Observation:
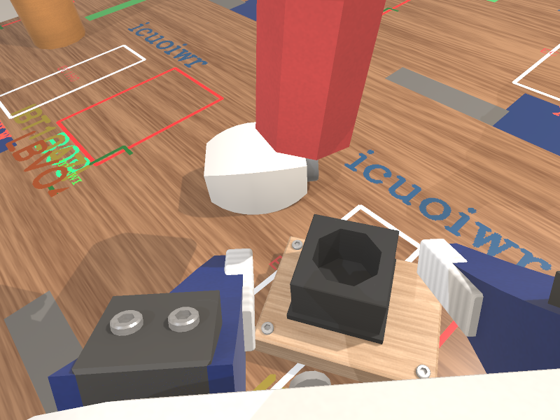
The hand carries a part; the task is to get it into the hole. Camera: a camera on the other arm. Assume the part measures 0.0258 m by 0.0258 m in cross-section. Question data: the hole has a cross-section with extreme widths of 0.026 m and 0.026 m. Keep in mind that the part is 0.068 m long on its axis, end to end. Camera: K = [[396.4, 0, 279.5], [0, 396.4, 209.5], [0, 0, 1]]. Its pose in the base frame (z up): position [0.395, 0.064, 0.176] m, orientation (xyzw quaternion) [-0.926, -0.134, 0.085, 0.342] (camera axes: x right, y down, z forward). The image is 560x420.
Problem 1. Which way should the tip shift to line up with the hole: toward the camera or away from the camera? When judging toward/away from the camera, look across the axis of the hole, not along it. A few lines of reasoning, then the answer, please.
Tip at (305, 125), hole at (347, 255)
Gap along the axis ≈ 65.8 mm
Pushed straight in, it lands at (308, 258)
Its miss has a component of 5.4 px toward the camera
Scale that way ≈ 2.07 px/mm
Offset = 5.4 / 2.07 = 2.6 mm
Answer: away
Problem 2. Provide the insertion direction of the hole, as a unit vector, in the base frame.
[0.00, 0.00, -1.00]
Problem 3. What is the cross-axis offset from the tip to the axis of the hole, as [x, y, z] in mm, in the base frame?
[14.5, 5.6, 0.0]
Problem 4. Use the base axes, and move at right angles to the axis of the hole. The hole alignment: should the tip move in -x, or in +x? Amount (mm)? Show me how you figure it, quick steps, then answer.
Move right ≈ 15.4 mm, along [0.98, 0.20, 0.00]
Move away from the camera ≈ 2.6 mm, along [-0.20, 0.98, 0.00]
x: 15.4 × 0.98 + 2.6 × -0.2 = 14.6 mm
Answer: +x, 14.6 mm
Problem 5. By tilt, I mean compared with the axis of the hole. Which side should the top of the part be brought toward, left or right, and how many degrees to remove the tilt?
Left, 7°
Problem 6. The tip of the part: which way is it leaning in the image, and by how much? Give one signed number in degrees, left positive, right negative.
7°
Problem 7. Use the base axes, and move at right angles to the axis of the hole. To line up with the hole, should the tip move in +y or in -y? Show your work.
Move right ≈ 15.4 mm, along [0.98, 0.20, 0.00]
Move away from the camera ≈ 2.6 mm, along [-0.20, 0.98, 0.00]
y: 15.4 × 0.2 + 2.6 × 0.98 = 5.6 mm
Answer: +y
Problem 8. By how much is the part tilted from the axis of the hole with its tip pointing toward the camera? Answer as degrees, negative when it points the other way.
-1
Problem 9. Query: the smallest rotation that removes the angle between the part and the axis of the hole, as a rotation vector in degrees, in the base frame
[0, -7, 0]
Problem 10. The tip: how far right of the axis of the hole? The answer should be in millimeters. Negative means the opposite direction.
-15.4
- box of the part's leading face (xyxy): [257, 96, 352, 158]
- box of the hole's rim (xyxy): [313, 229, 381, 285]
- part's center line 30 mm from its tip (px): (319, 16)
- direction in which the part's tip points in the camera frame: [-0.05, 0.63, 0.77]
